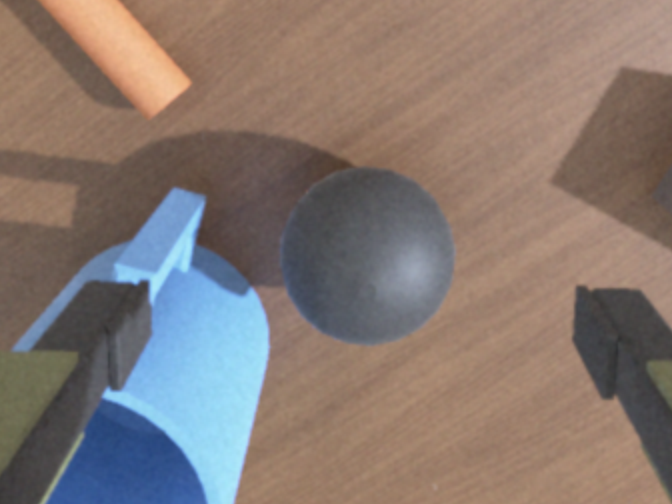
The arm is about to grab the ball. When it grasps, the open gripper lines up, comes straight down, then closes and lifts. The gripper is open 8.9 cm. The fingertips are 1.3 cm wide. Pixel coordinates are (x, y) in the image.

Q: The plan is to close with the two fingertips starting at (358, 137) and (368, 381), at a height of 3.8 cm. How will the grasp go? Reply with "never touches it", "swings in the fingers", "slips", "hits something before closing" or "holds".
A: holds
